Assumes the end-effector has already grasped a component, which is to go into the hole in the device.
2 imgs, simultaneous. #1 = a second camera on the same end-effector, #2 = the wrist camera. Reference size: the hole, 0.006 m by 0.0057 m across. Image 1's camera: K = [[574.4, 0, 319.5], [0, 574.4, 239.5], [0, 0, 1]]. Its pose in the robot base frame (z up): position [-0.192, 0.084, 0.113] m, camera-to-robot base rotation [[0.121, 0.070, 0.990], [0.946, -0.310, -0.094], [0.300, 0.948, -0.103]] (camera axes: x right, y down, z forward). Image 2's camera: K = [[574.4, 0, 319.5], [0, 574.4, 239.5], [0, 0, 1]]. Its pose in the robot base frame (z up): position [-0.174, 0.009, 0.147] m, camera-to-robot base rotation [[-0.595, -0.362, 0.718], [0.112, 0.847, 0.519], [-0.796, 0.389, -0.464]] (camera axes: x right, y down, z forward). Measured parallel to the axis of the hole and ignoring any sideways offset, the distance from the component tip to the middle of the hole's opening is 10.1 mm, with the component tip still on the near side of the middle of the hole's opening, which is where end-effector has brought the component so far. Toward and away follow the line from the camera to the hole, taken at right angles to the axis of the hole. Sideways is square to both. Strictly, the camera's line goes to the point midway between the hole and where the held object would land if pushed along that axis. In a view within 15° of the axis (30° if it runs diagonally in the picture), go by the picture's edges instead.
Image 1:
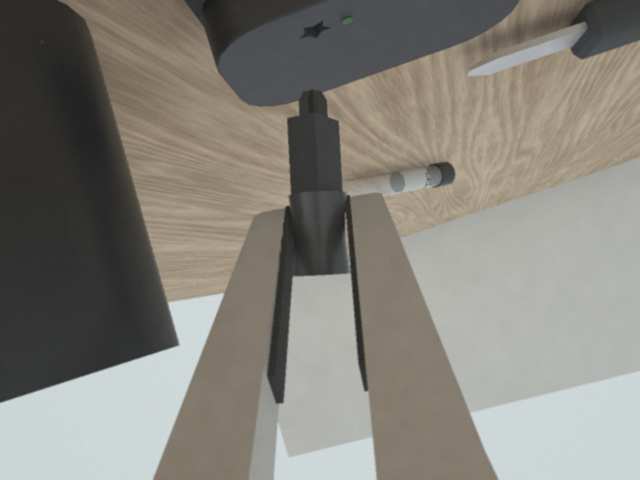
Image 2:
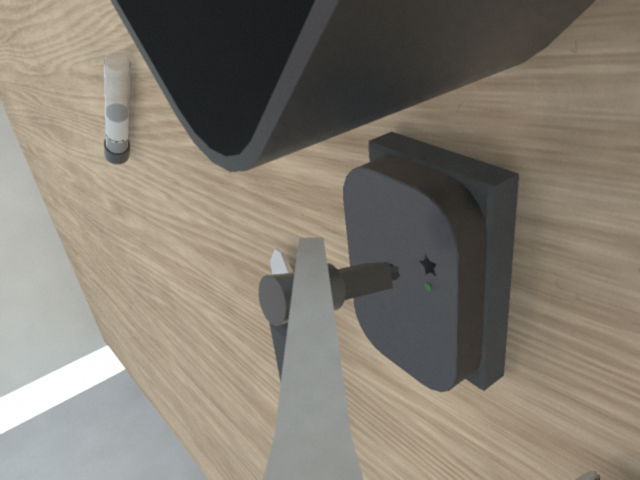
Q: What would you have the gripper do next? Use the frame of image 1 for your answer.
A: Tilt the component's tail end 15° right and 3° toward the camera, pivoting on its tip. Twist it 25° clockwise, as seen from its tail end. Shift the component 3.6 mm right. Then guide it straight in.
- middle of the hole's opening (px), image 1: (314, 30)
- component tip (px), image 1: (311, 91)
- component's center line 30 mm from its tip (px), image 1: (321, 268)
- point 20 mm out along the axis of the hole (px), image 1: (350, 139)
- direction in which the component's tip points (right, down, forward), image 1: [-0.05, -1.00, 0.04]
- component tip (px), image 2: (395, 271)
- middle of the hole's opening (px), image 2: (428, 266)
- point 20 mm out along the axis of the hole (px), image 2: (361, 304)
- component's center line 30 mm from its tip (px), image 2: (276, 299)
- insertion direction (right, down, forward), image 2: [0.80, -0.39, 0.46]
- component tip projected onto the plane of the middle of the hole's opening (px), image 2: (428, 252)
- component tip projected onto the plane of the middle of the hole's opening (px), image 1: (294, 37)
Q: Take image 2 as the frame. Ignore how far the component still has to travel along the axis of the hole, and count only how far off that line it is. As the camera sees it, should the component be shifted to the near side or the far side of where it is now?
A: the far side
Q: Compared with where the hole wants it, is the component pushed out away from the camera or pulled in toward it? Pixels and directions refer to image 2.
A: Pulled in
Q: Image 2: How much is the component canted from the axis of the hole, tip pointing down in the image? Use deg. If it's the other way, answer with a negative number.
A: +12
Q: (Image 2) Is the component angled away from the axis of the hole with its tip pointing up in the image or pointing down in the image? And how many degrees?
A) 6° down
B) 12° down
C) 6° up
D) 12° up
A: B
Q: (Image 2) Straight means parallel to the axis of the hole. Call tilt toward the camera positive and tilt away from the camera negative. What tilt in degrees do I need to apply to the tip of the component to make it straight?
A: +9°
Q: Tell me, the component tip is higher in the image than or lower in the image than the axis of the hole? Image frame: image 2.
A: higher
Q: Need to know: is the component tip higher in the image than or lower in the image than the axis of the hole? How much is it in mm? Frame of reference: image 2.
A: higher, 2.6 mm
